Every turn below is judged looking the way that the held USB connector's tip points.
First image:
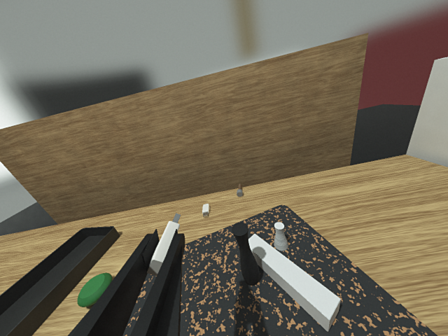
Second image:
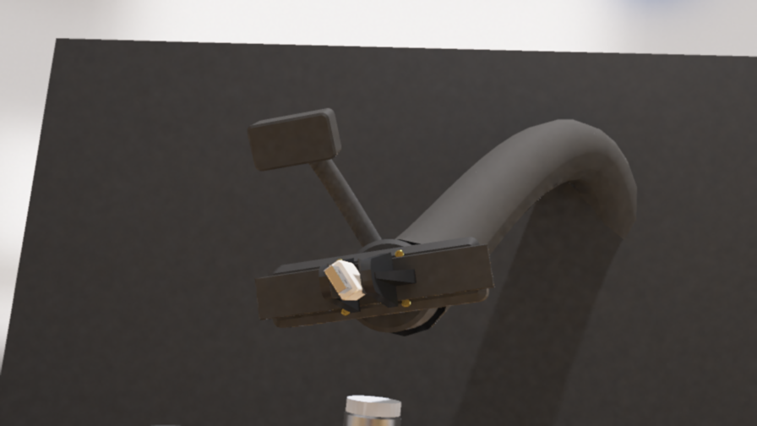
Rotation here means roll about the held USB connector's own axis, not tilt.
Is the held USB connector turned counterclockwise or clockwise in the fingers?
clockwise
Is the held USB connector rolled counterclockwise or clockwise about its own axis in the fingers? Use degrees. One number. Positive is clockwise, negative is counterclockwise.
26
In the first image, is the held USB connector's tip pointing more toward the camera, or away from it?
away
